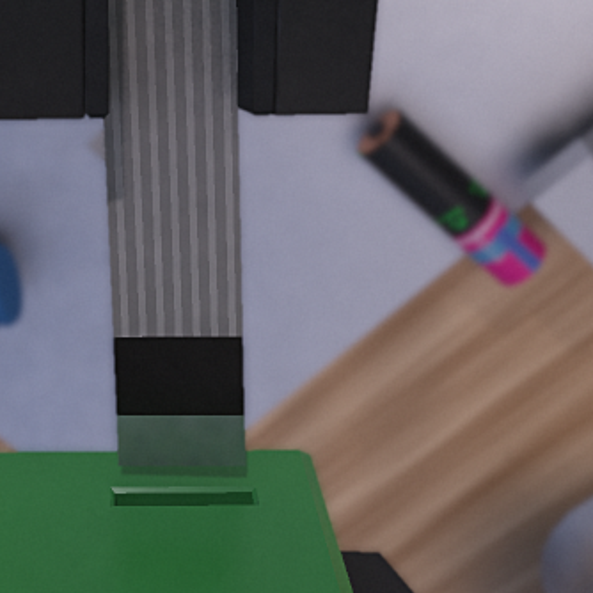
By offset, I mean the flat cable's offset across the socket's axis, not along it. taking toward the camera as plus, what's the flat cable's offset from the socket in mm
-2 mm
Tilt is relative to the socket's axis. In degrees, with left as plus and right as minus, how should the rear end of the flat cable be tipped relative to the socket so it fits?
-3°
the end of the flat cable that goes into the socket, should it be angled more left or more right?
left
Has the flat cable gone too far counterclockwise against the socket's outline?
No
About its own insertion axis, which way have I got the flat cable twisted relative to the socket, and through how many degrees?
Clockwise, through 6 degrees.
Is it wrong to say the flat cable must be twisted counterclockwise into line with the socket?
No
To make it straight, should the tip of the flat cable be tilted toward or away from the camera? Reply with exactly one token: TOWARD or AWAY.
AWAY
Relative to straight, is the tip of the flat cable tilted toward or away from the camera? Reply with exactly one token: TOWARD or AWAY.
TOWARD
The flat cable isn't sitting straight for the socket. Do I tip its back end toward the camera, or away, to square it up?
Toward
